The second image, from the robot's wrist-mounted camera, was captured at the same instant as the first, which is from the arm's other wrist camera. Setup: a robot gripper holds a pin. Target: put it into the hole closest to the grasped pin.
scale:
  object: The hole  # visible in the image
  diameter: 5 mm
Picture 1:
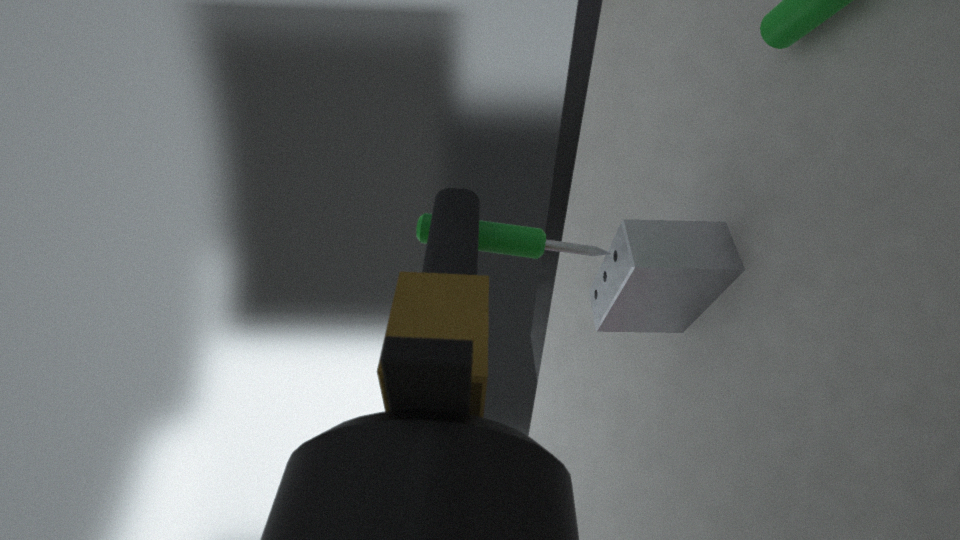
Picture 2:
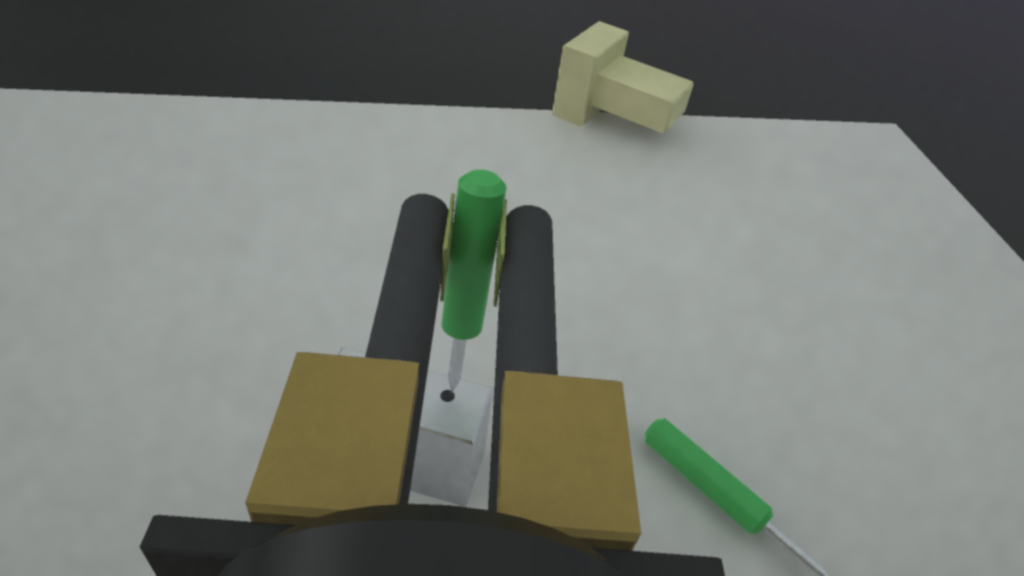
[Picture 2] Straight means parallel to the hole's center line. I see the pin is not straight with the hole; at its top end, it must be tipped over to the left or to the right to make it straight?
It must be tipped to the left.
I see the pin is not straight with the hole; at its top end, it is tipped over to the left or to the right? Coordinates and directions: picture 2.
It is tipped to the right.
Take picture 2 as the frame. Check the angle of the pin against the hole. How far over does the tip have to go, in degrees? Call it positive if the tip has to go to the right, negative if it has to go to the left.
+3°
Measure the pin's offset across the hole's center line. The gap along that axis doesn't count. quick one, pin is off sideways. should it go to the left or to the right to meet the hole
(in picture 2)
to the left
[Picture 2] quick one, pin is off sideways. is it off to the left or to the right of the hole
to the right
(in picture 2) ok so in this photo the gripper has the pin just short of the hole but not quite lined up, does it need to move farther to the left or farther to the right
farther to the left
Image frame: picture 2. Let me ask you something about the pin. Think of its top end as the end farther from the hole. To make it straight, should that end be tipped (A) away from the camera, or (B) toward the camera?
B
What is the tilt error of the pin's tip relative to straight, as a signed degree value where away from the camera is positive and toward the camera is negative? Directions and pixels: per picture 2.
-7°
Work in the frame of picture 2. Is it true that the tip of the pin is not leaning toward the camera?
No
